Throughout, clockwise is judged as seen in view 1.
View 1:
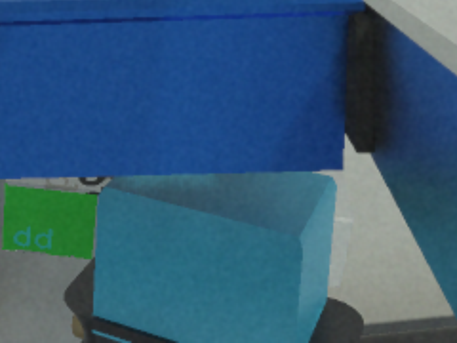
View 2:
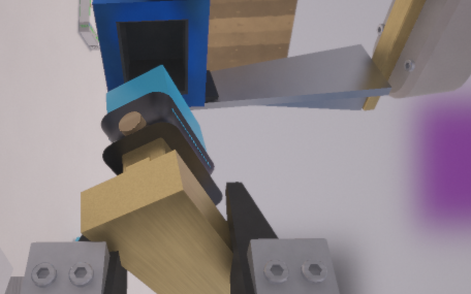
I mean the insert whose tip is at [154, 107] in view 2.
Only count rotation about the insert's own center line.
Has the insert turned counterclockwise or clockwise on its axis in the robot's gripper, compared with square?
Clockwise
